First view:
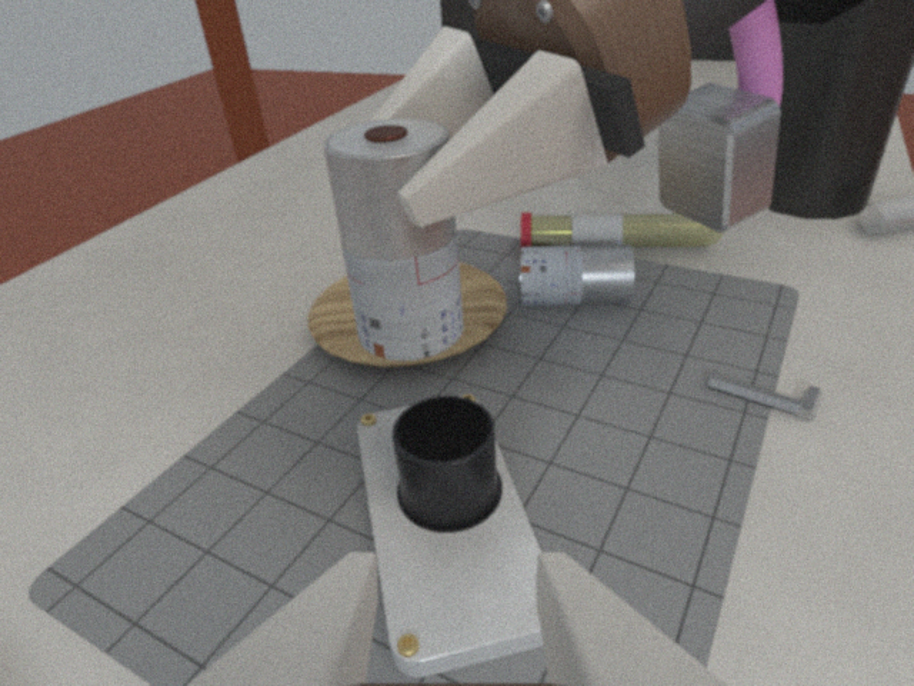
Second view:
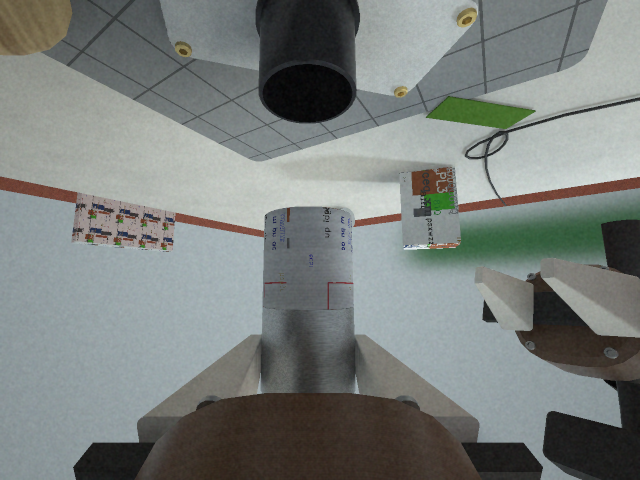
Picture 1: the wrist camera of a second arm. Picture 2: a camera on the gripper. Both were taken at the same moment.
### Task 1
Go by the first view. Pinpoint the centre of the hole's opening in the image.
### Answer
(443, 427)
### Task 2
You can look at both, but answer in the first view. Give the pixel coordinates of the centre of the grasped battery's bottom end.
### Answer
(411, 330)
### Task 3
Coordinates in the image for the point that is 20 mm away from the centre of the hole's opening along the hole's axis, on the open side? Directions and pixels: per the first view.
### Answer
(438, 383)
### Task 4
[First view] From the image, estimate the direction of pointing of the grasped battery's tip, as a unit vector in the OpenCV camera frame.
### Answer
[0.07, 0.82, 0.57]
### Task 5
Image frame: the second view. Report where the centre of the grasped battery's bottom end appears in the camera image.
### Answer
(308, 217)
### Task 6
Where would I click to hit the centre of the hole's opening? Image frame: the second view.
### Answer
(307, 97)
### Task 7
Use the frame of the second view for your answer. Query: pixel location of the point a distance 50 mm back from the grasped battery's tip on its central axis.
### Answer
(308, 354)
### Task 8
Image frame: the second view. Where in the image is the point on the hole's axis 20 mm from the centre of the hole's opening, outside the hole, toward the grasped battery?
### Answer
(307, 146)
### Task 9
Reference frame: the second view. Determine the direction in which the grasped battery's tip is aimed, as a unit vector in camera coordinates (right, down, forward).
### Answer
[0.00, -0.99, 0.16]
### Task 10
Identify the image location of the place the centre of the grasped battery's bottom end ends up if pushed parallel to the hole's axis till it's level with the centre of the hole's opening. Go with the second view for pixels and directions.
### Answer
(308, 109)
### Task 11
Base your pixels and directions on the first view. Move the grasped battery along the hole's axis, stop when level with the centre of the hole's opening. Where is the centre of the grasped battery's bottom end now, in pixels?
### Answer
(424, 435)
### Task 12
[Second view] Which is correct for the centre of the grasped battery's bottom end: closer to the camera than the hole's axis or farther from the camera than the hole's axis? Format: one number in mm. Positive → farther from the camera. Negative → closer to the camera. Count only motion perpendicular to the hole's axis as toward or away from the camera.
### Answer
7.5
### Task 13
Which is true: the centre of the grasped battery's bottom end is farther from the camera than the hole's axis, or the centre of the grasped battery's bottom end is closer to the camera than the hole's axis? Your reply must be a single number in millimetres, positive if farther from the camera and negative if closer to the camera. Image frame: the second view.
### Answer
7.5
